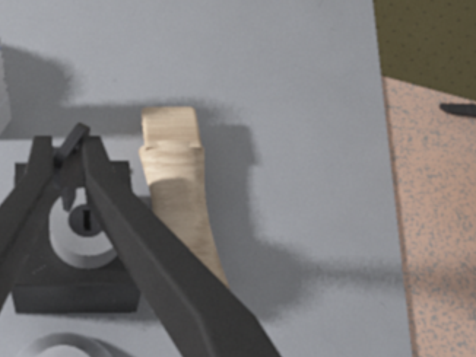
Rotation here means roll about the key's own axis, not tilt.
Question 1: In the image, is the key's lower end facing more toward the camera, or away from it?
away
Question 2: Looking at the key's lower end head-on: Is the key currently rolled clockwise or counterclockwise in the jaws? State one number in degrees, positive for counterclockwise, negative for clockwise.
32
